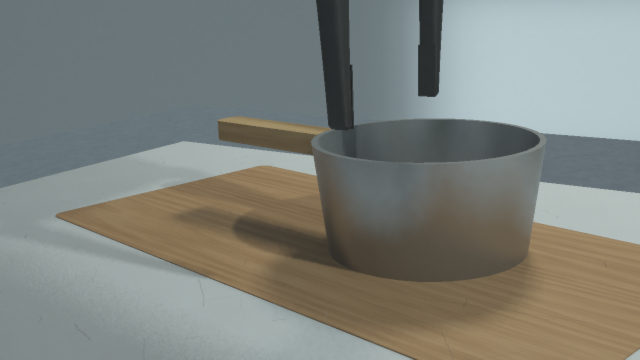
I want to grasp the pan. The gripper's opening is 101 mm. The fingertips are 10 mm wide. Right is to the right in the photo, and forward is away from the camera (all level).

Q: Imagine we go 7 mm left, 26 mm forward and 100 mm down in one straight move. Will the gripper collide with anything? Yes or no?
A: Yes
